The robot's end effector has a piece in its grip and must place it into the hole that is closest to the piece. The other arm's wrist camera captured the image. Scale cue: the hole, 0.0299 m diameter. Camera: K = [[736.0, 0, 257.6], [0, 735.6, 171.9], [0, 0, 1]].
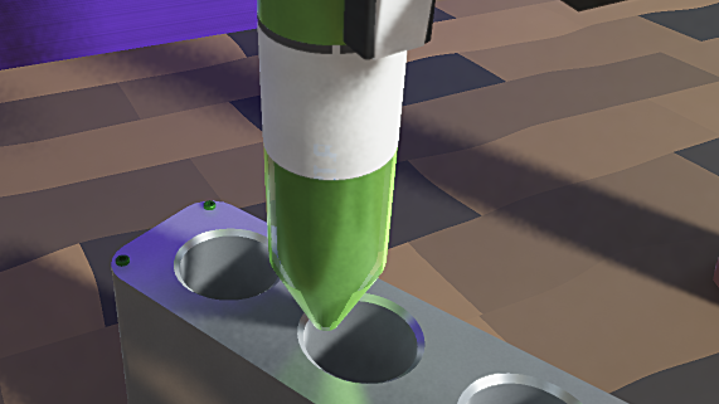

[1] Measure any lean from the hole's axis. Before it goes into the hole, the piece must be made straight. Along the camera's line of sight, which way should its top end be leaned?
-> Away from the camera

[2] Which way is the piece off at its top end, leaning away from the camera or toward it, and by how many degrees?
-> Toward the camera, 7°

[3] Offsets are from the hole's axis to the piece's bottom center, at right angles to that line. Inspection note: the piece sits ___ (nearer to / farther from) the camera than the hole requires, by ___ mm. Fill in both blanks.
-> Farther from, 1.5 mm

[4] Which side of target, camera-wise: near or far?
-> Far.

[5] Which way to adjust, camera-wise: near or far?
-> Near.

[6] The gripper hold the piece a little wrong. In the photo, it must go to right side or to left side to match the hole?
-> Right side

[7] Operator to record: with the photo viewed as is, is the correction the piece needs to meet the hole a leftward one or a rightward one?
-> Rightward

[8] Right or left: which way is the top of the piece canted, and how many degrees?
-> Left, 2 degrees
